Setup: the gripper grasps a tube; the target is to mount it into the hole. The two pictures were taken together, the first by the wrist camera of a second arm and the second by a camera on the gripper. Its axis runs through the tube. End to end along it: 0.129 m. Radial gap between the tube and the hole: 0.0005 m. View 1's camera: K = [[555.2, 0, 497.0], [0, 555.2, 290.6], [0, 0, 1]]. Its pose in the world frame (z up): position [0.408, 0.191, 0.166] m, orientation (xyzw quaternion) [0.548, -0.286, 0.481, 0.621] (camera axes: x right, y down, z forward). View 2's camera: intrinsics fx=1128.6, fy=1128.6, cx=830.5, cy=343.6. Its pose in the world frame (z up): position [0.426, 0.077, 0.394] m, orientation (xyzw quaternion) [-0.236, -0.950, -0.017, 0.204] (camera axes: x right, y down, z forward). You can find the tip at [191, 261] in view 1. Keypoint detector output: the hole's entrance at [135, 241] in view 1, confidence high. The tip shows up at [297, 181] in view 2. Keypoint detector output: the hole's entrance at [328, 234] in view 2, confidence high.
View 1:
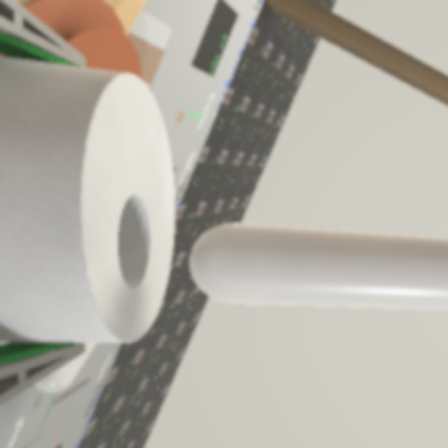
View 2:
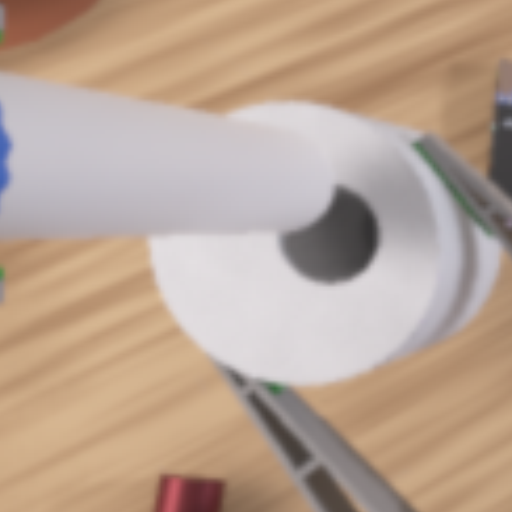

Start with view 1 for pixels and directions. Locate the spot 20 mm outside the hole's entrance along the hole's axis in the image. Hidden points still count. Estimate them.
[224, 246]
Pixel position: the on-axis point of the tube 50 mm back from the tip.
[380, 270]
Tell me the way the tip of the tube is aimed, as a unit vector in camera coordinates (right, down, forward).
[-0.96, -0.04, -0.28]
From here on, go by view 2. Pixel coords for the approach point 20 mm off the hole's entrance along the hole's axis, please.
[292, 235]
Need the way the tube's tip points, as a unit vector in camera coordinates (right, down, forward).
[-0.07, -0.11, 0.99]
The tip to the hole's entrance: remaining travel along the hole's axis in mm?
10.1 mm
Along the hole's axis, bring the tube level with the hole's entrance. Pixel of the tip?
[315, 183]
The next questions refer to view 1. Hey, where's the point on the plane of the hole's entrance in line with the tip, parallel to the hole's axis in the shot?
[149, 259]
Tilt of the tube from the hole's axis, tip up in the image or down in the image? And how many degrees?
0.0°
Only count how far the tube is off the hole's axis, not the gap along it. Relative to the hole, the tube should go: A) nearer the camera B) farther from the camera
A
